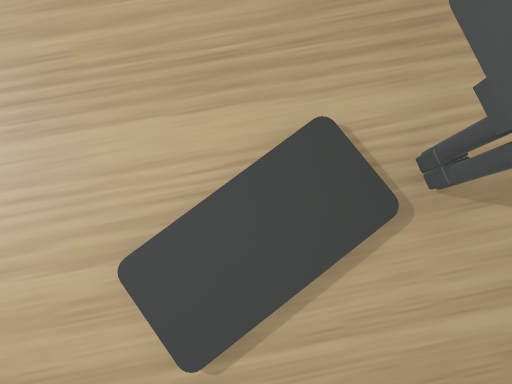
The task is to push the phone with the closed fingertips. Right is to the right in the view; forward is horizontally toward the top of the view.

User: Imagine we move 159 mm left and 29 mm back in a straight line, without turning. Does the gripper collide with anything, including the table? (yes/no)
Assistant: yes
